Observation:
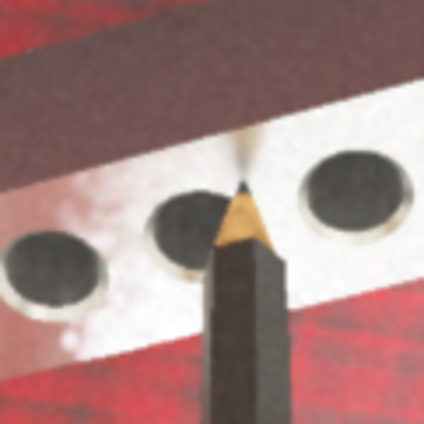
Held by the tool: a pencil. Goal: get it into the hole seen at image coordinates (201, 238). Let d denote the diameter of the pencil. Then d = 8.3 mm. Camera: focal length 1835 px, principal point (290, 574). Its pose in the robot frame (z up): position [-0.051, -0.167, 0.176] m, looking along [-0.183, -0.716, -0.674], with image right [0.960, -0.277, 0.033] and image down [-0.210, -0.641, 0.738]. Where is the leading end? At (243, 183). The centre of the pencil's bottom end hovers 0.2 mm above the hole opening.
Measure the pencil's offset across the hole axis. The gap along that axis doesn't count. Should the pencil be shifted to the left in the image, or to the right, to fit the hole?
It should be shifted to the left.
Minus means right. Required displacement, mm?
4 mm
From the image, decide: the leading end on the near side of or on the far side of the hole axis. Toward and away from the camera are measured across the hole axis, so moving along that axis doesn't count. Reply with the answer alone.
Near side
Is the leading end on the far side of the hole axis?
No
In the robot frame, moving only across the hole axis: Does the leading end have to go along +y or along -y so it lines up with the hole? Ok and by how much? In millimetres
-y, 5 mm
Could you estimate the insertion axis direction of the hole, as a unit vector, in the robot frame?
[0.00, 0.00, -1.00]
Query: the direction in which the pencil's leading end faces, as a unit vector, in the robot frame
[0.01, -0.01, -1.00]
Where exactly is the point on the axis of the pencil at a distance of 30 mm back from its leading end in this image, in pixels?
(245, 386)
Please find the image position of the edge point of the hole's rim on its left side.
(152, 238)
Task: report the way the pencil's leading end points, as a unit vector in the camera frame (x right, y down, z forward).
[-0.03, -0.74, 0.68]
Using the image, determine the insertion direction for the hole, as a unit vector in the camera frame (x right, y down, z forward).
[-0.03, -0.74, 0.67]
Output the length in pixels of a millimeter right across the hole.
9.9
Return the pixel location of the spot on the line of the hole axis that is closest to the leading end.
(201, 239)
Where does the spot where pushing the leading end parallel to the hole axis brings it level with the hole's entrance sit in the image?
(243, 182)
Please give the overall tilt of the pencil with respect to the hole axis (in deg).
0°
